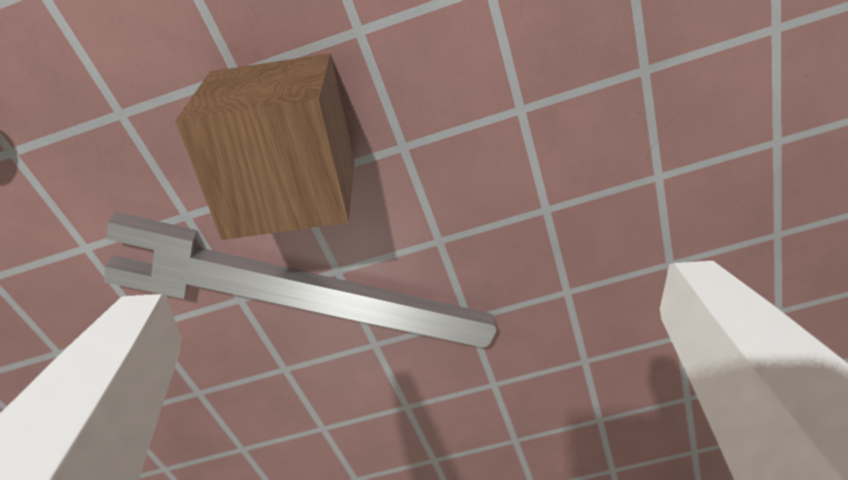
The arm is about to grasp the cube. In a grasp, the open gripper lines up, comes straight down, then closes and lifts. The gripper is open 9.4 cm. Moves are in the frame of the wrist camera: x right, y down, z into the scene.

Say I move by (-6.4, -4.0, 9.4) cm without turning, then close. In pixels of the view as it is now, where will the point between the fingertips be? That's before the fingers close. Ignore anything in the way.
(232, 156)

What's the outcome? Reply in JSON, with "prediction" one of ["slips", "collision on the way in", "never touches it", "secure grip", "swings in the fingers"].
{"prediction": "secure grip"}

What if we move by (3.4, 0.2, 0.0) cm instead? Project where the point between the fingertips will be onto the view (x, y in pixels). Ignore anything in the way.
(597, 309)

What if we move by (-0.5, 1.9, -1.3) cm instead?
(389, 420)

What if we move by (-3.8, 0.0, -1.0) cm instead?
(203, 307)

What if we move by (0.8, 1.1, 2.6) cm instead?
(454, 337)

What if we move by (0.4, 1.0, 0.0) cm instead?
(440, 354)

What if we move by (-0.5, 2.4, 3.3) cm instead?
(399, 388)

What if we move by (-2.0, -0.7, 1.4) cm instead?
(328, 262)
